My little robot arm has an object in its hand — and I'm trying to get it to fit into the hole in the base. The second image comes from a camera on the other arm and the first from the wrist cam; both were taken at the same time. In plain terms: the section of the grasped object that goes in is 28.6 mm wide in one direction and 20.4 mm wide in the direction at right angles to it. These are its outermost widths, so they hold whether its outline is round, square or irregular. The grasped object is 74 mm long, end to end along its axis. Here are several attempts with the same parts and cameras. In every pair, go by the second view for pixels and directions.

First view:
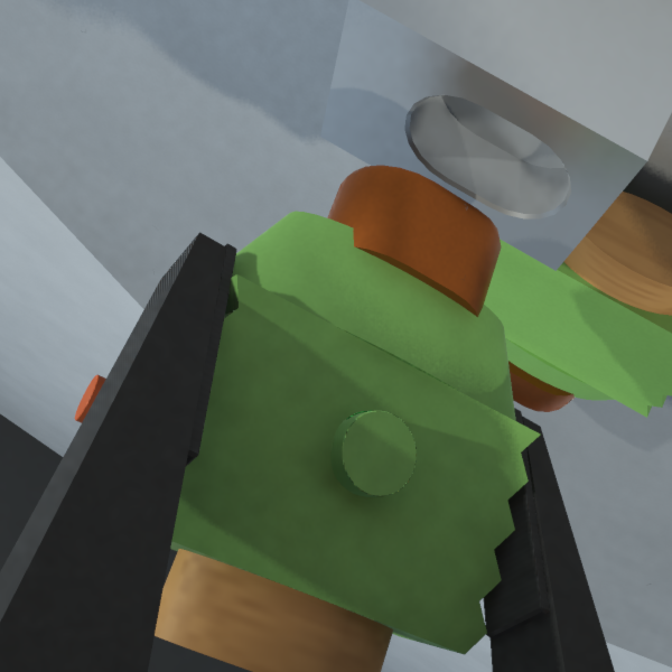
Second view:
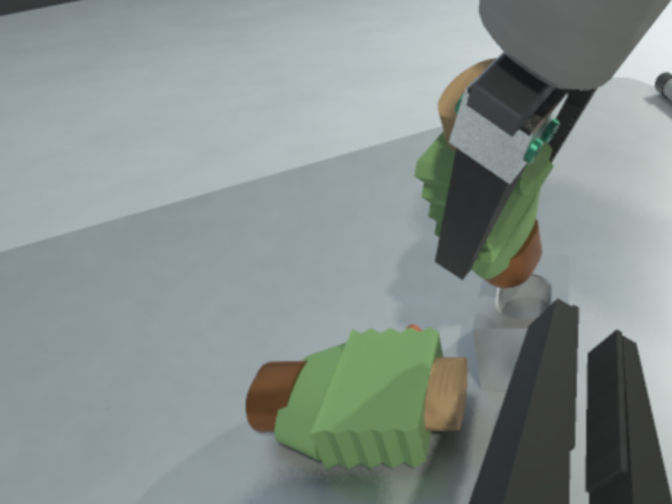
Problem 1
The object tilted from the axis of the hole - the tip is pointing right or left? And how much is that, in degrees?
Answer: right, 5.6°
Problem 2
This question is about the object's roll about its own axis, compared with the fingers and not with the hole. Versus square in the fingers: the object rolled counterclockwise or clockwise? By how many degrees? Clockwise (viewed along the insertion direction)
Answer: counterclockwise, 3.7°
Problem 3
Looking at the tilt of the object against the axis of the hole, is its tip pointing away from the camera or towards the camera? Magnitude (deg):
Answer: away, 10.4°
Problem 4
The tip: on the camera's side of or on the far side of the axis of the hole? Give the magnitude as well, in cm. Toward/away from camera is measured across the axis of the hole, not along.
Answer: far side, 0.48 cm

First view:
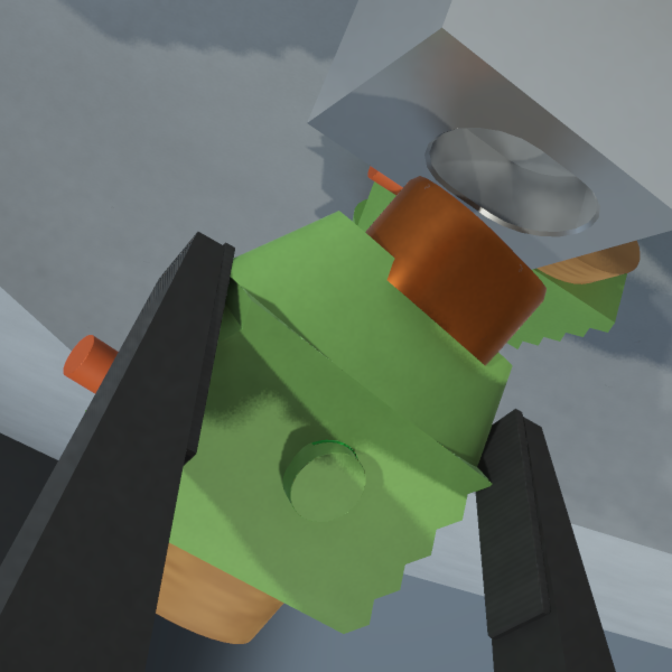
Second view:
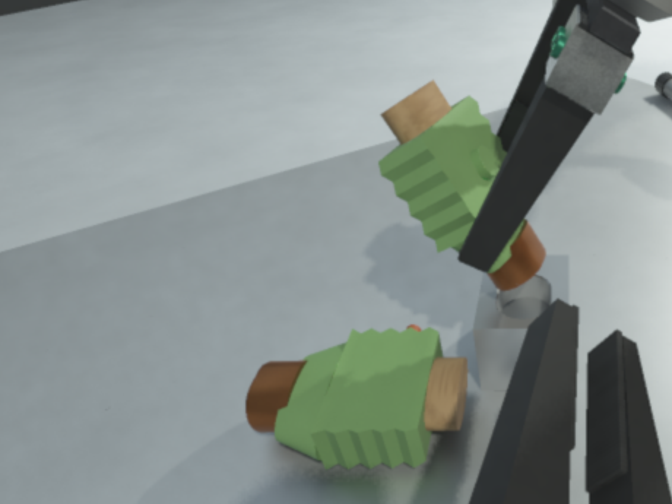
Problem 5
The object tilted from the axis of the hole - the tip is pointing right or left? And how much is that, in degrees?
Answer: right, 28.2°
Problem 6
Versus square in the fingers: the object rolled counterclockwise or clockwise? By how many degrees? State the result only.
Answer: clockwise, 5.9°
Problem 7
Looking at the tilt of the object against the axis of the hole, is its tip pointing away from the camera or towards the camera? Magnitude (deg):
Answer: towards, 13.2°
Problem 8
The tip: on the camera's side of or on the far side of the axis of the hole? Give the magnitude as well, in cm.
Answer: far side, 0.23 cm

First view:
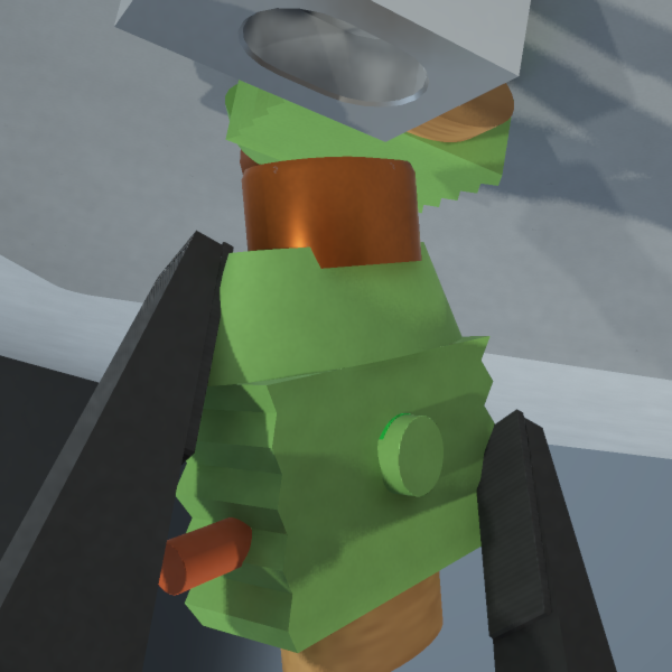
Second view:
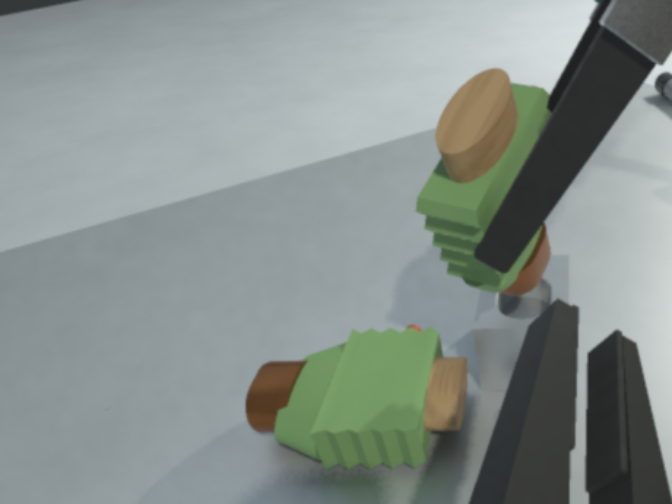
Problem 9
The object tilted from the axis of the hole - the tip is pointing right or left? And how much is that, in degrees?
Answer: right, 7.6°
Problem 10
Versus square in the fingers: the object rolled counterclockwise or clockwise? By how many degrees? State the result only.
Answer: clockwise, 24.3°
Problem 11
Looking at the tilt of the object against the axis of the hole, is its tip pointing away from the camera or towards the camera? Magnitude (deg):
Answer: away, 20.0°
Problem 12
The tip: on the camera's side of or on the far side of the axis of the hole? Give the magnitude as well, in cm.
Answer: camera's side, 0.26 cm
